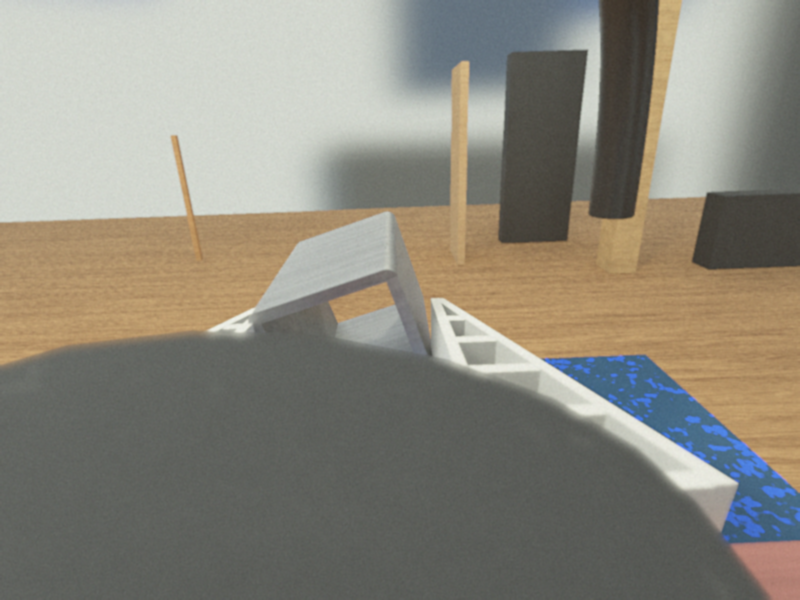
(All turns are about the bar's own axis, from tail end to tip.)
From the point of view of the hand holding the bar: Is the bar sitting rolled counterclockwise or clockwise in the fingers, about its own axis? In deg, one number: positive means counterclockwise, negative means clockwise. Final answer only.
17

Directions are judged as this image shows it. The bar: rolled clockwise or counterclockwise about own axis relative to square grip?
counterclockwise
